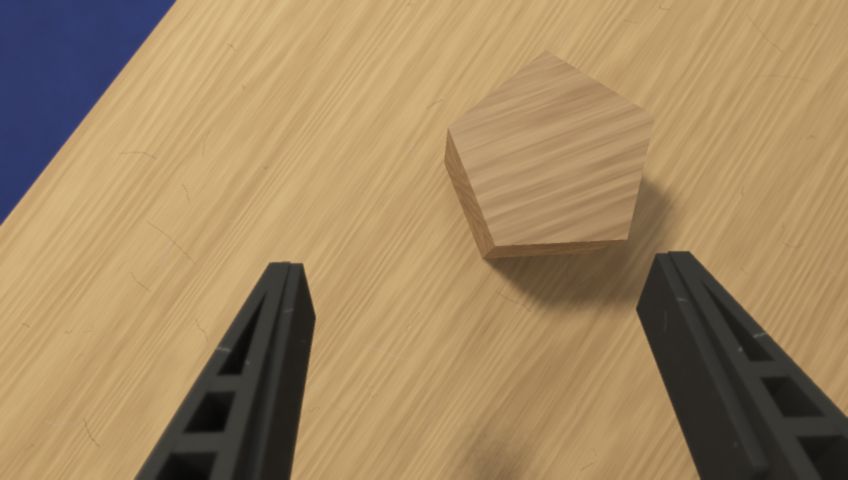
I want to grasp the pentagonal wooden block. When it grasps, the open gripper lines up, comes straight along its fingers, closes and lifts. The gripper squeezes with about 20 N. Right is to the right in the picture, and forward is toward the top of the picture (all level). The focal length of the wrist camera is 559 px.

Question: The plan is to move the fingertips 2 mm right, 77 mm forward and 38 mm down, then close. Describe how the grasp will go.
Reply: The fingers miss it, and close on air.

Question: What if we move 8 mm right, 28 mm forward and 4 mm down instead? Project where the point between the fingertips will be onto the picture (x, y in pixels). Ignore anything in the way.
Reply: (513, 157)

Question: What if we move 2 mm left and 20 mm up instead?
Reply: (478, 281)

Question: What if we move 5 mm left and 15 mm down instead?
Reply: (450, 288)

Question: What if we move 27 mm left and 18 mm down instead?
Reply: (354, 289)

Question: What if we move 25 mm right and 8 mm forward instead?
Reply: (600, 244)

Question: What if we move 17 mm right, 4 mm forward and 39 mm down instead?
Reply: (526, 277)

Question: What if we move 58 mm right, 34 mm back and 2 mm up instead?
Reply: (785, 465)
